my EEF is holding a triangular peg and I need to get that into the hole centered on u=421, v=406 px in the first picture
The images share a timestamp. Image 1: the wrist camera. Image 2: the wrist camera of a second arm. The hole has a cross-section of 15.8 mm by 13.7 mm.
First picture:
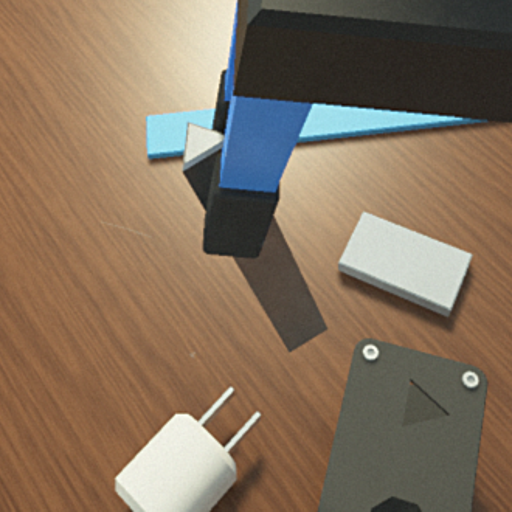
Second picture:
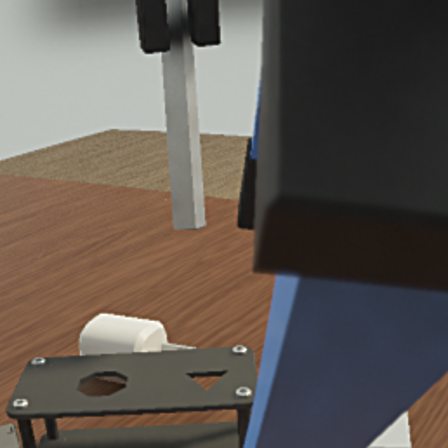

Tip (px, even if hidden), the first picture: [302, 332]
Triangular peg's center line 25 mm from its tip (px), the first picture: [281, 291]
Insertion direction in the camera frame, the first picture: [0.12, 0.57, 0.81]
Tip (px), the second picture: [191, 229]
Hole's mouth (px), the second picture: [206, 377]
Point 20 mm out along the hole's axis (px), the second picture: [202, 327]
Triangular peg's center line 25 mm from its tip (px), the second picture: [187, 164]
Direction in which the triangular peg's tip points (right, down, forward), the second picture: [0.07, 0.98, 0.18]
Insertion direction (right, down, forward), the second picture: [0.07, 0.91, 0.40]
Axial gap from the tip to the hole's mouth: 0.0437 m
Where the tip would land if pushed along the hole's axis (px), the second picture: [199, 332]
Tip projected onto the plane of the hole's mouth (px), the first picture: [302, 381]

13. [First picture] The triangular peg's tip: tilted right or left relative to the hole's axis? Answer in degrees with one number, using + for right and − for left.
+13

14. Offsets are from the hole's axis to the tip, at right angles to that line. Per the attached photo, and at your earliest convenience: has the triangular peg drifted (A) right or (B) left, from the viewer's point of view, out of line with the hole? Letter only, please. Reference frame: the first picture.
B

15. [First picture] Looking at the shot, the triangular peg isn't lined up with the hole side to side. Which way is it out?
Left

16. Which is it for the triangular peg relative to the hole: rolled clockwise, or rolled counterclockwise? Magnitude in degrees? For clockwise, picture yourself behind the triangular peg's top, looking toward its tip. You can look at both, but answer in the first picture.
15° counterclockwise
